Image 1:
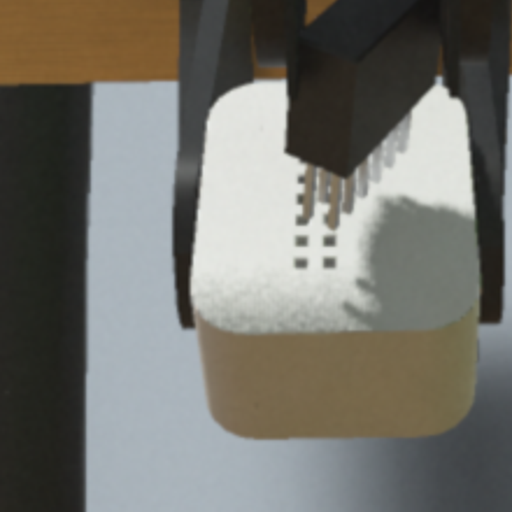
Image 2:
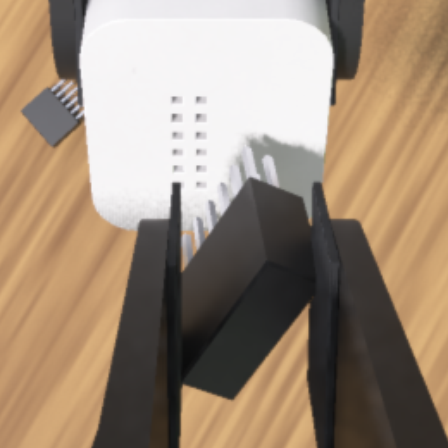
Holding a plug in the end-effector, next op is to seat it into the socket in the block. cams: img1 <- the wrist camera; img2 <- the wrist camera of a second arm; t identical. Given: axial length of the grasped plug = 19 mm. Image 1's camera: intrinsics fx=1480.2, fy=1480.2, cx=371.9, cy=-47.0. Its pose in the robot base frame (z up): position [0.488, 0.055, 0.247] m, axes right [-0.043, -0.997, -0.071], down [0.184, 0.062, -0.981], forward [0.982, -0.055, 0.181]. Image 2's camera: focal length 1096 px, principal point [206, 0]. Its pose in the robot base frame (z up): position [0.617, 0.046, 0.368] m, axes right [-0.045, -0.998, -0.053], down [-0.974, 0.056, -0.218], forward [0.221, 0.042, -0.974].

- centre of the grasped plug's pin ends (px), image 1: [356, 182]
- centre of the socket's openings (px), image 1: [316, 208]
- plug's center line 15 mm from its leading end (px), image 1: [369, 45]
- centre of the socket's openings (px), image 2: [189, 144]
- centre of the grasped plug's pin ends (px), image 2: [225, 198]
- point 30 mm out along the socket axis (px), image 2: [185, 390]
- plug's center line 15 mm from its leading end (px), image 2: [243, 301]
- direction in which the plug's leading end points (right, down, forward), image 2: [-0.10, -0.48, 0.87]
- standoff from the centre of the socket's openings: 5.8 mm
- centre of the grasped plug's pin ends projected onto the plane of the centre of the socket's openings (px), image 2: [225, 158]
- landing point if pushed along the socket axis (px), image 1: [357, 225]

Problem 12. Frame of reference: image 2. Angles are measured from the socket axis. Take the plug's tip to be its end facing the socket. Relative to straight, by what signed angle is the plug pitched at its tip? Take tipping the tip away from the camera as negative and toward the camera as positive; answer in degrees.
-8°

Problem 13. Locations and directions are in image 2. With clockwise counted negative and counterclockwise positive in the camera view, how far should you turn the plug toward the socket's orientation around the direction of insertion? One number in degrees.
+30°

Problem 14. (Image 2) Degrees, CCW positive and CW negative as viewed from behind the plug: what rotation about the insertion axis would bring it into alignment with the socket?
30°

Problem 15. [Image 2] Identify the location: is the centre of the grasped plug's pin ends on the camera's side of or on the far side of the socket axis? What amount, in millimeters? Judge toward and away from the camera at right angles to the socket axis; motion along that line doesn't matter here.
far side, 2.1 mm

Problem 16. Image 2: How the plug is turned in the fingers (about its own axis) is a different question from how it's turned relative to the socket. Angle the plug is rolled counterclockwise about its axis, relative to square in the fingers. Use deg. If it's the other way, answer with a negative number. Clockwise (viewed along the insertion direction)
-30

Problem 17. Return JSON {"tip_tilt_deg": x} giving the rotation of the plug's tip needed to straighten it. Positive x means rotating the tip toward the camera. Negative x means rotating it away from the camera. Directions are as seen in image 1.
{"tip_tilt_deg": -8}

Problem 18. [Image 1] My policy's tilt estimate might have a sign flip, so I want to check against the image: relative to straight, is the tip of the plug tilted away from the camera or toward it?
The tip is tilted toward the camera.
